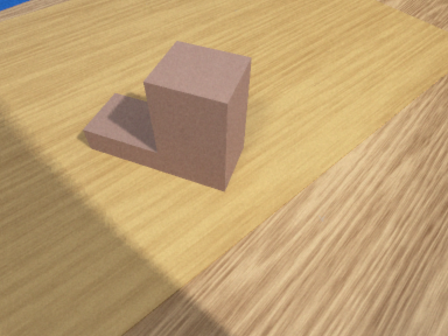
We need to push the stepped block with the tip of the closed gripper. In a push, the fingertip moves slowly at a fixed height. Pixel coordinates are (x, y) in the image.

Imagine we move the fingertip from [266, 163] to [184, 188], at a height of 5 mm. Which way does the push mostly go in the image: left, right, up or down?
left

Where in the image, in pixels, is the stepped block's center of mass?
[184, 122]

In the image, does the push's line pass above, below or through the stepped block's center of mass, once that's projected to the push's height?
Below it

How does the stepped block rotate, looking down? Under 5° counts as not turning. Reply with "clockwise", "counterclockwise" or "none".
clockwise
